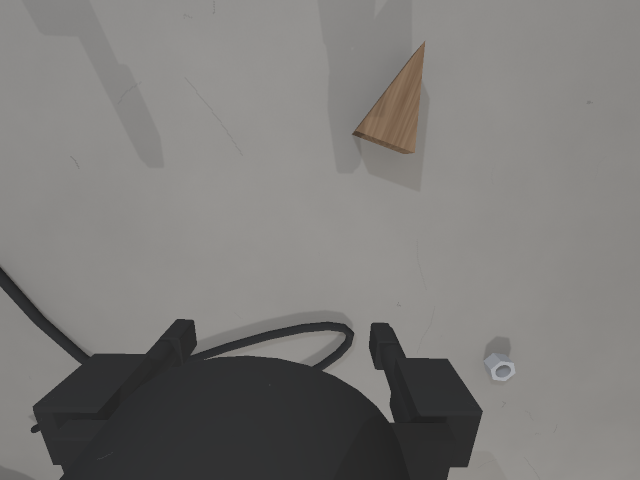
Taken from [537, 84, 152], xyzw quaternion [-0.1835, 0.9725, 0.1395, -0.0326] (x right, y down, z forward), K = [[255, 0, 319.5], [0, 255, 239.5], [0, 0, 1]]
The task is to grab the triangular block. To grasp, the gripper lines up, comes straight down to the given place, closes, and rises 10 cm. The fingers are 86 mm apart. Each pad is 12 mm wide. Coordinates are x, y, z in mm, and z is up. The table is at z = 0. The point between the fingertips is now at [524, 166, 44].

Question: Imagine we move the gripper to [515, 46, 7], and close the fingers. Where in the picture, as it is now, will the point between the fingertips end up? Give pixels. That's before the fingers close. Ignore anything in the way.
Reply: [383, 110]

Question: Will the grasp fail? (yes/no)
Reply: no
